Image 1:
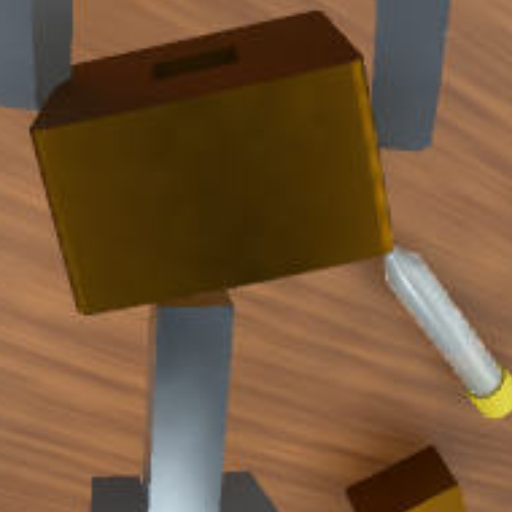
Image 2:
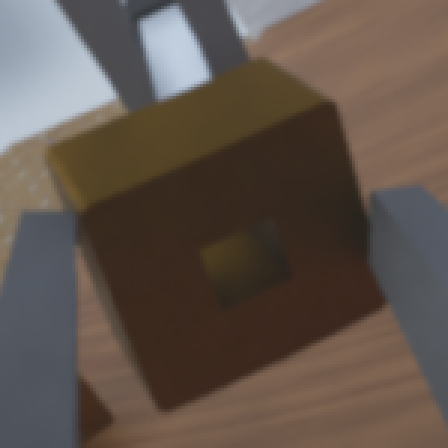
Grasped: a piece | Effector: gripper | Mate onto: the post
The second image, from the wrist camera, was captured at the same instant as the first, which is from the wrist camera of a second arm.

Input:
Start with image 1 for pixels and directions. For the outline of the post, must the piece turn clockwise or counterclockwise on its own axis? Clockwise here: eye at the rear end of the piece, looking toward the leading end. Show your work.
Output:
Across its leading end, its midline runs from (91, 257) to (370, 199)
Matched to the post, that would run from (91, 264) to (365, 192)
So it's rolled about 8° clockwise
So: counterclockwise
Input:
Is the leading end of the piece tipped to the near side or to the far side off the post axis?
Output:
far side
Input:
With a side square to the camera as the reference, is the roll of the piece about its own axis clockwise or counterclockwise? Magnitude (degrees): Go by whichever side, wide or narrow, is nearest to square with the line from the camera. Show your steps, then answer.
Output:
Across its leading end, its midline runs from (91, 257) to (370, 199)
Square to the camera, that would run from (91, 259) to (369, 197)
So it's rolled about 2° clockwise
So: clockwise, 2 degrees
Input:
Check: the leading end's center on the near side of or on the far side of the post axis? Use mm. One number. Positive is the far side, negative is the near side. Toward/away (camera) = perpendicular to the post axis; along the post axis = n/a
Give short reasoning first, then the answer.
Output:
Image 1: leading end at (230, 229), post at (190, 292)
Image 2: leading end at (190, 202), post at (211, 161)
Let g be the gap along the axis, d the offset away from image 1's camera, and s the offset to the right in image 1
s ≈ 4.2 mm
In image 1 it looks 7.3 mm out along the axis: 0.93 g + 0.37 d - 0.01 s = 7.3
In image 2 it looks 4.6 mm out along the axis: 0.51 g + 0.86 d - 0.01 s = 4.6
Solving: g = 7.5 mm, d = 0.9 mm
So: 0.9
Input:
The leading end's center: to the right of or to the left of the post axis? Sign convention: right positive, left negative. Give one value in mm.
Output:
4.2
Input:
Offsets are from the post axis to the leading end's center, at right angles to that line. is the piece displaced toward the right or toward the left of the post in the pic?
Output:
toward the right
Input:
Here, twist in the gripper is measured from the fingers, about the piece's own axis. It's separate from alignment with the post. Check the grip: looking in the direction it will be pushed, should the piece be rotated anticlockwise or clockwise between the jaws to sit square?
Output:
It should be rotated clockwise between the jaws.
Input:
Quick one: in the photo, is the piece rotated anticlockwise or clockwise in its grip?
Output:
It's rotated anticlockwise in its grip.
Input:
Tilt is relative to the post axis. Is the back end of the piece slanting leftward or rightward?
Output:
It slants leftward.
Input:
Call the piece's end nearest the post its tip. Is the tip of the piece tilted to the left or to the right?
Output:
The tip is tilted to the right.
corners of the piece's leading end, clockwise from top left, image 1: (103, 209), (348, 157), (398, 253), (75, 318)
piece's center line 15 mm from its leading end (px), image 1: (203, 105)
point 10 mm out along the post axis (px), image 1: (194, 210)
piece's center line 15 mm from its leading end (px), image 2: (232, 248)
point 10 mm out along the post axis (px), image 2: (222, 197)
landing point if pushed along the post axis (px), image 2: (183, 175)
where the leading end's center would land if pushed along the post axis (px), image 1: (227, 291)
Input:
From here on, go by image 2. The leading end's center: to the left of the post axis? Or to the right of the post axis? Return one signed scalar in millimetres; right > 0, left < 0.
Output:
-4.2
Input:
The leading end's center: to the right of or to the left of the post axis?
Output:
left
